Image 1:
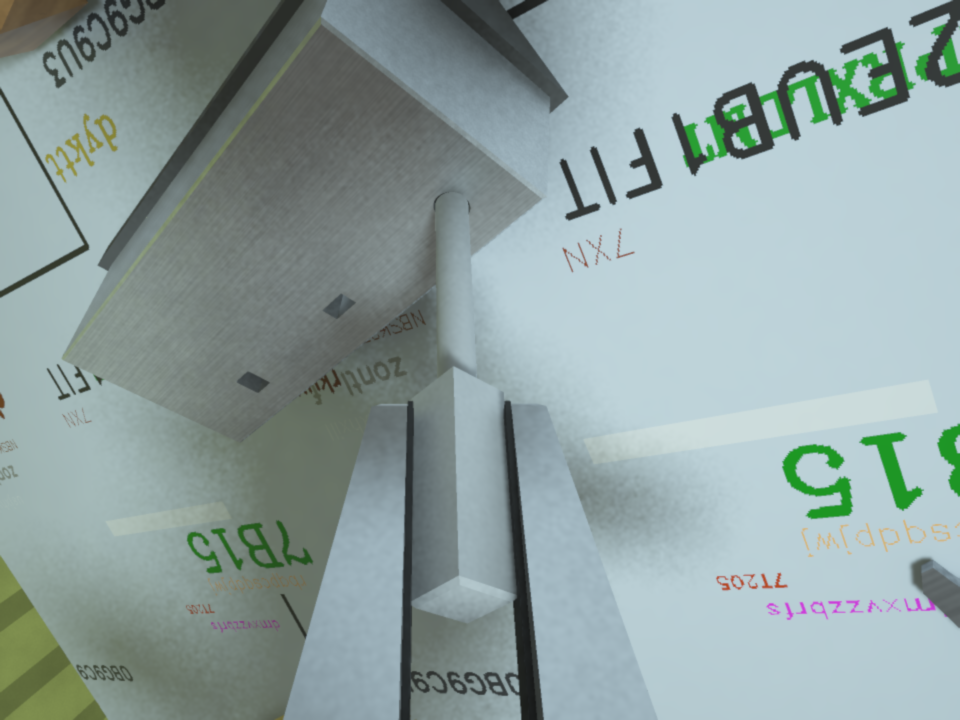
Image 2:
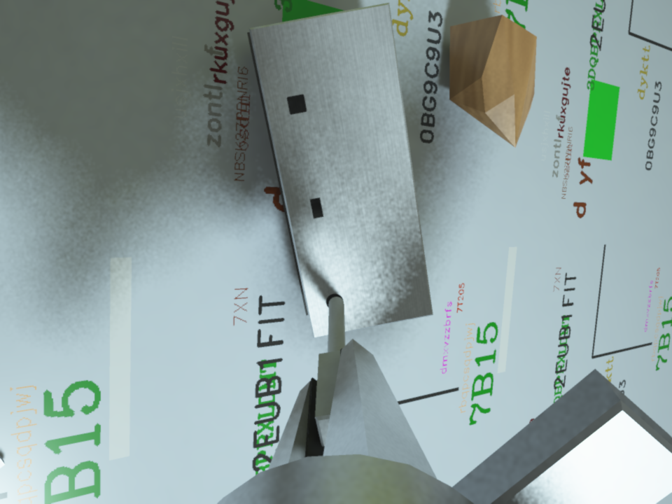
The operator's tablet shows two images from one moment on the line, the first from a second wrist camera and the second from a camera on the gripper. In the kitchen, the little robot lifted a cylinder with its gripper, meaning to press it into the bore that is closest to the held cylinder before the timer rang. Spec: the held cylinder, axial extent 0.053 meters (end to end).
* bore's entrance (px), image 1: (451, 207)
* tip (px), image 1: (451, 205)
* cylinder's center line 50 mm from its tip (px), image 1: (462, 573)
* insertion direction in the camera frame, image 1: [0.07, -0.77, 0.64]
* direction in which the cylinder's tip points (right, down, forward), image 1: [-0.04, -0.77, 0.64]
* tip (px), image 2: (336, 303)
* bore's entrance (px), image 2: (334, 301)
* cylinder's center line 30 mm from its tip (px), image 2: (336, 363)
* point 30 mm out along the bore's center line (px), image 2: (344, 349)
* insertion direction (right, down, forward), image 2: [-0.07, -0.26, 0.96]
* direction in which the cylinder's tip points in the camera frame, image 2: [0.00, -0.35, 0.94]
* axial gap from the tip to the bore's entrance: 0.4 mm
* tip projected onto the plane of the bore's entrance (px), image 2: (336, 303)
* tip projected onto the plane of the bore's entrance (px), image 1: (452, 203)
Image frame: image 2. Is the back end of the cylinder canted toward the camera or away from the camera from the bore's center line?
away
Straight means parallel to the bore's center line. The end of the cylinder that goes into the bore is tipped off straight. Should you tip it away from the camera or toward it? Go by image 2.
away
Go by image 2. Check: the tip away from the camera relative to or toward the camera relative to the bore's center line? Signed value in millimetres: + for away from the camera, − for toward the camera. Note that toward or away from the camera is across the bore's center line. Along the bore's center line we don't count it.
0.5
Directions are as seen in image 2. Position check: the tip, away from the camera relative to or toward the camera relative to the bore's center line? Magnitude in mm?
away, 0.5 mm
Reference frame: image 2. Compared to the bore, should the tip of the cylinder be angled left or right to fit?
Left.
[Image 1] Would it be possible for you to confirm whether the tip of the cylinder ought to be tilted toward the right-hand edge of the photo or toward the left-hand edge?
It ought to be tilted toward the right-hand edge.
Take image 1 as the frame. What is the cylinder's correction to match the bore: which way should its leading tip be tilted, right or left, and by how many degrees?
Right, 6 degrees
